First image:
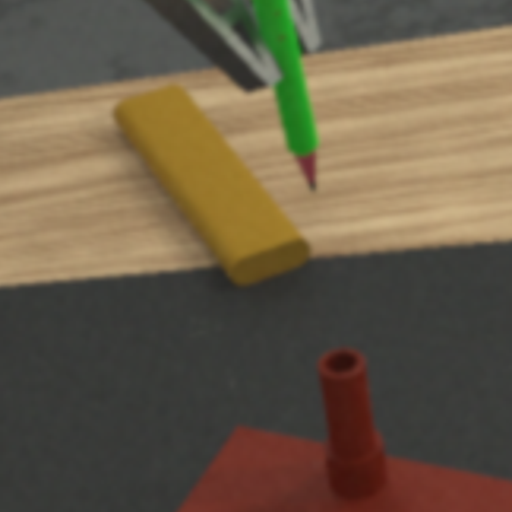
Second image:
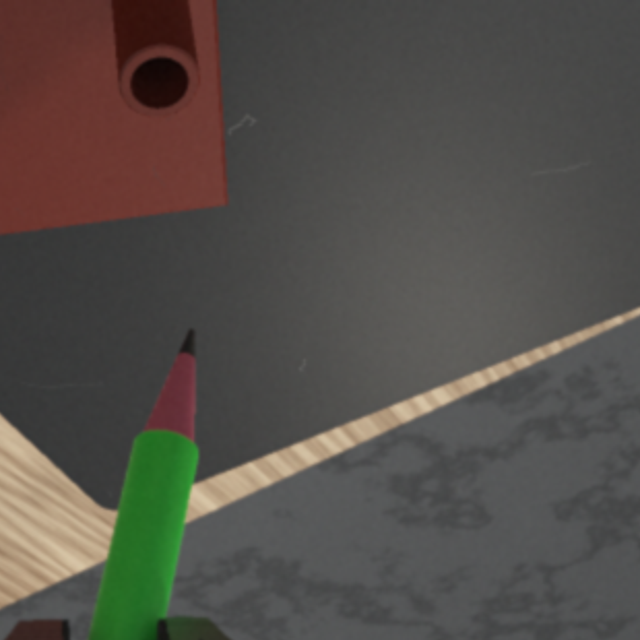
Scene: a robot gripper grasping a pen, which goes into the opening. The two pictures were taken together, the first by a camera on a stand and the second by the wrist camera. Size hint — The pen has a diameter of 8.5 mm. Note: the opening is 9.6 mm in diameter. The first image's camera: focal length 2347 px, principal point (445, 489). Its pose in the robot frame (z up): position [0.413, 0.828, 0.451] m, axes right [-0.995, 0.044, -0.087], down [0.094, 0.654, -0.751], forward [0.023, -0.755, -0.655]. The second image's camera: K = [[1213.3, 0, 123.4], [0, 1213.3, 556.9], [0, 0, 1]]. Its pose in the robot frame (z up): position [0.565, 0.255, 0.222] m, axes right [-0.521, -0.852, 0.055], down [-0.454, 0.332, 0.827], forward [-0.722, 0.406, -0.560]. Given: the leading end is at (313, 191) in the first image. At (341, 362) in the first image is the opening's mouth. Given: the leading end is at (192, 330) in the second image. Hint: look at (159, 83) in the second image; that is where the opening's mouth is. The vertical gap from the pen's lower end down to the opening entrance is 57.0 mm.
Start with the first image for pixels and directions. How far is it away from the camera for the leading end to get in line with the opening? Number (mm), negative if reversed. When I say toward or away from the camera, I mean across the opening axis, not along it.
-1
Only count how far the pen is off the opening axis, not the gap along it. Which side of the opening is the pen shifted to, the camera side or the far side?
The far side, 1 mm.
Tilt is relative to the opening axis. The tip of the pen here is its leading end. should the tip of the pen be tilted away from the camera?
no
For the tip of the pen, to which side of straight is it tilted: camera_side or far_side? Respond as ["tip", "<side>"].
["tip", "far_side"]
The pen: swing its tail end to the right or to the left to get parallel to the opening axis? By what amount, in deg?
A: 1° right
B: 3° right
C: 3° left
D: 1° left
B
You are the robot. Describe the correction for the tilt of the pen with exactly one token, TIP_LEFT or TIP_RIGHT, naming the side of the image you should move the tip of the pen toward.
TIP_LEFT
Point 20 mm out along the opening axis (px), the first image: (332, 305)
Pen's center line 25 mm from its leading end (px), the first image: (299, 128)
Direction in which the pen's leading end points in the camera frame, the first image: [0.10, 0.54, 0.84]
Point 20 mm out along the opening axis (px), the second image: (168, 162)
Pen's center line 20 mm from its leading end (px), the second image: (165, 453)
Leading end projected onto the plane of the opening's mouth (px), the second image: (161, 77)
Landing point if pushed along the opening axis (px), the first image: (338, 360)
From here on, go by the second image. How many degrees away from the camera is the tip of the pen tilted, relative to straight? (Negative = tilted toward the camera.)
-5°
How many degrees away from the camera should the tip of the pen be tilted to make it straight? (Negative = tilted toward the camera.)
5°
